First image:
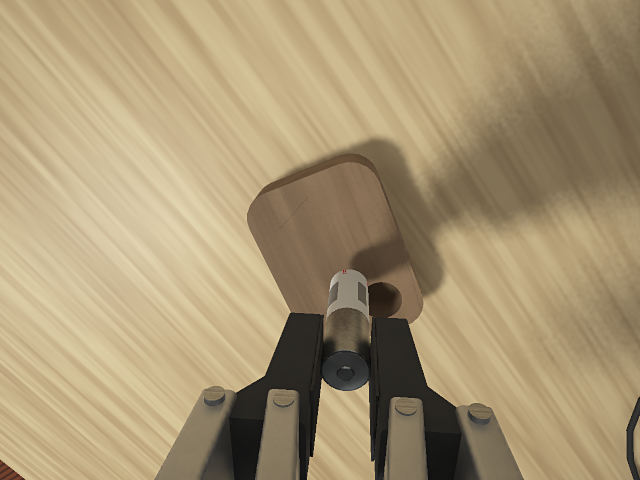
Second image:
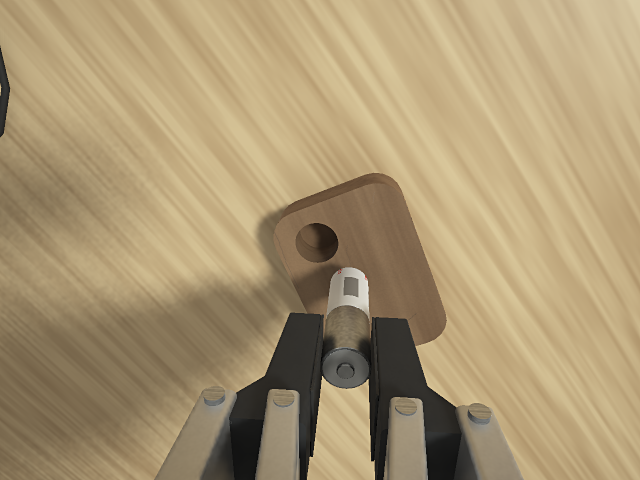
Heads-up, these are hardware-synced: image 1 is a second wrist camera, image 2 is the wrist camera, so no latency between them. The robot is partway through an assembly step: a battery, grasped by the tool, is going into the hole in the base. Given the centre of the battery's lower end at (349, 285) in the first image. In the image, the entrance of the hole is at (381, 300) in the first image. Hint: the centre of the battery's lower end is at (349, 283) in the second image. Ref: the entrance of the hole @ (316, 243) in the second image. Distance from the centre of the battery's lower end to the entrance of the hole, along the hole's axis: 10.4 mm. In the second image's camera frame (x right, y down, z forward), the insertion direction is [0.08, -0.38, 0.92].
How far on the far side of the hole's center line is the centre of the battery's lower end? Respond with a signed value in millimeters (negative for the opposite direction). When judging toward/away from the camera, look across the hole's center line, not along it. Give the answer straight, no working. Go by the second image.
10.5
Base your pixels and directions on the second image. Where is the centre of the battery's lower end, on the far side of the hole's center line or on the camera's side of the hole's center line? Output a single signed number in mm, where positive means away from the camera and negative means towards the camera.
10.5
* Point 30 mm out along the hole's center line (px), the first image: (385, 344)
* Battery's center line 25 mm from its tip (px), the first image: (347, 321)
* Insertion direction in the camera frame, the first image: [0.08, -0.38, 0.92]
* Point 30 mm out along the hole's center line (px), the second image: (308, 278)
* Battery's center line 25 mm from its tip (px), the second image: (347, 319)
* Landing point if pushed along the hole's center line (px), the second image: (349, 271)
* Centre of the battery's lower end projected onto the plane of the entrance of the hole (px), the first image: (349, 273)
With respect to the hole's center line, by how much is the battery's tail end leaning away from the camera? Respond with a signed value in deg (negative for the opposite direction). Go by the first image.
0
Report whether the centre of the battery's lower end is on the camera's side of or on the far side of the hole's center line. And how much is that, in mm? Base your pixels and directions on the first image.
12.8 mm to the camera's side
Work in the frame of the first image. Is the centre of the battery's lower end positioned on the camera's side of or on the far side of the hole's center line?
Camera's side
